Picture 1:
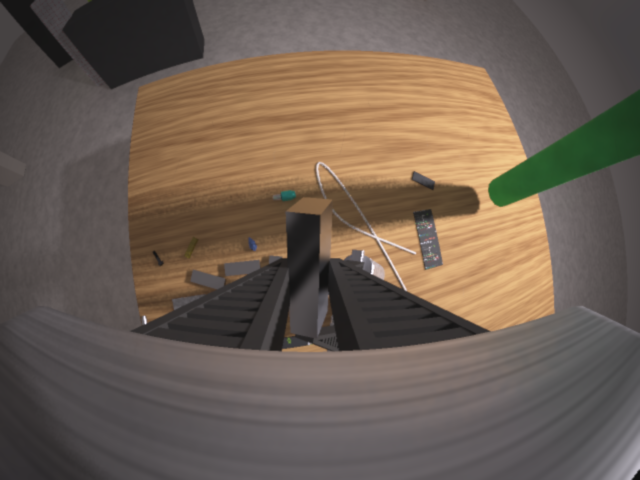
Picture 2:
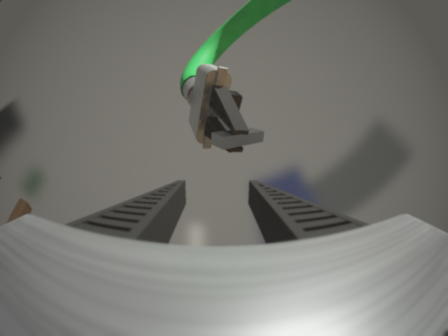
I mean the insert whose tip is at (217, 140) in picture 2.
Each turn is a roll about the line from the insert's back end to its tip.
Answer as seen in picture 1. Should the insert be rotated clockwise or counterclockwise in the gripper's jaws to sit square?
Counterclockwise

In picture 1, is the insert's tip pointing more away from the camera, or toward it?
Away
